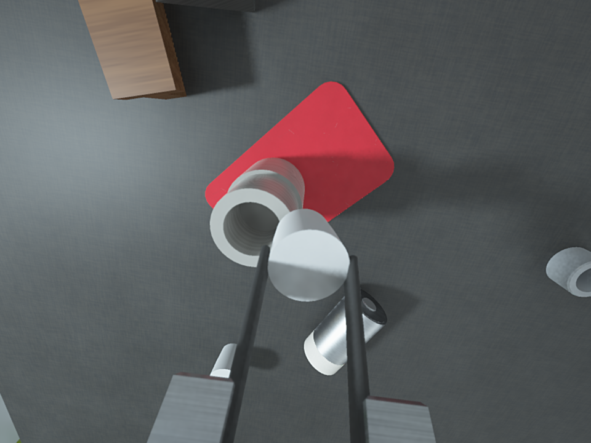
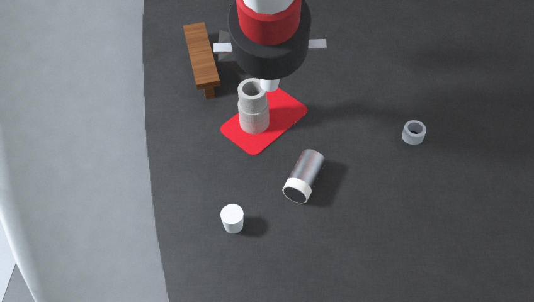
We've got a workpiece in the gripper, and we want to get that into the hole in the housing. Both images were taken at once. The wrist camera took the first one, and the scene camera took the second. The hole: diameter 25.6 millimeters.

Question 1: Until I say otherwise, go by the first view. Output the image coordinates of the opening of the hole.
(252,230)

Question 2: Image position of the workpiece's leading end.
(303,234)

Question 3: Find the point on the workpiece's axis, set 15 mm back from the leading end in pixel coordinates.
(305,250)

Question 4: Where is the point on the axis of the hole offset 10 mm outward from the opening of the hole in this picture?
(246,240)

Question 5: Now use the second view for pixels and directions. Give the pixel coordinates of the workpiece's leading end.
(269,85)

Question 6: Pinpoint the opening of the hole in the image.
(252,88)

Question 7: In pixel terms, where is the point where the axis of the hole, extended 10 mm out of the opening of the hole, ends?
(251,82)

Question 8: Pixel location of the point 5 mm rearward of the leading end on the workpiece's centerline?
(269,82)

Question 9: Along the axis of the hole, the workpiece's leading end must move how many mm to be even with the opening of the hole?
2.3 mm

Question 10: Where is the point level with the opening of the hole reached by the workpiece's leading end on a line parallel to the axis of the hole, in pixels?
(269,86)

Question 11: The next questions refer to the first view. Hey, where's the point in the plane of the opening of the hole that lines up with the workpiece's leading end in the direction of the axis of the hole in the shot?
(303,231)

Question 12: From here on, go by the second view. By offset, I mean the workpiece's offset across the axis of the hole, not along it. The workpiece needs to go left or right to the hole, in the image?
Left

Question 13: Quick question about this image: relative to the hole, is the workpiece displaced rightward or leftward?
It's displaced rightward.

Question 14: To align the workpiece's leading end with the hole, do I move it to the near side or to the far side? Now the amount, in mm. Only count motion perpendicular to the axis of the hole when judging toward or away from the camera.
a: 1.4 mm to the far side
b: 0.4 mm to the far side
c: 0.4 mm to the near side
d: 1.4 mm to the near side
d

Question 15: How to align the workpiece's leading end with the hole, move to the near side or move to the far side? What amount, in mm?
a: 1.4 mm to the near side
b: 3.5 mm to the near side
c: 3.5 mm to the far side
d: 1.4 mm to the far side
a

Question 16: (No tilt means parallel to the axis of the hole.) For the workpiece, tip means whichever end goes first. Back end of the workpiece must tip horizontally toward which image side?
Left

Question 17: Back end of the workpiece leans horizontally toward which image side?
Right

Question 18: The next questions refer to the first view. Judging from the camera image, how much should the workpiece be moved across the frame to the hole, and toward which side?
21.2 mm toward the left

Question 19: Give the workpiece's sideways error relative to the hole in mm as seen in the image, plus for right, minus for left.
+21.2 mm

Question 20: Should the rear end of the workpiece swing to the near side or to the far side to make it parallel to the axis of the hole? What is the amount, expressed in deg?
3° to the far side

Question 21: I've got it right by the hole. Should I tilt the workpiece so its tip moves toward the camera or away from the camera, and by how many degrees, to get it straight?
Tip toward the camera, 3°
